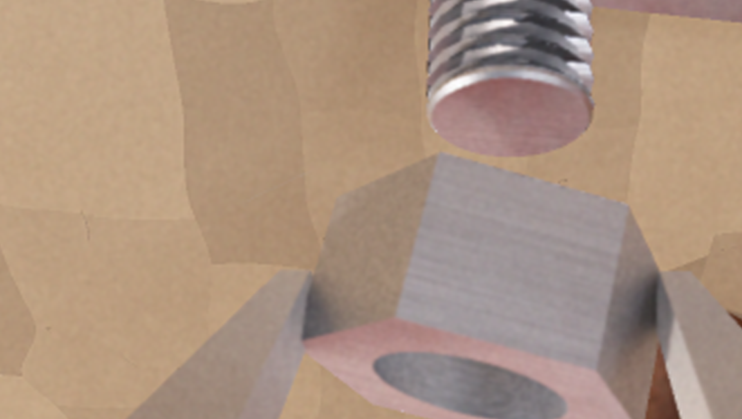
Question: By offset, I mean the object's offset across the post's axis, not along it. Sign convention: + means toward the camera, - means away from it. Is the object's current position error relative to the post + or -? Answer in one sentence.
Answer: The error is +.
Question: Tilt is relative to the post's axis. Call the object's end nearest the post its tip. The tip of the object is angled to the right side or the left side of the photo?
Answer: It is angled to the right side.
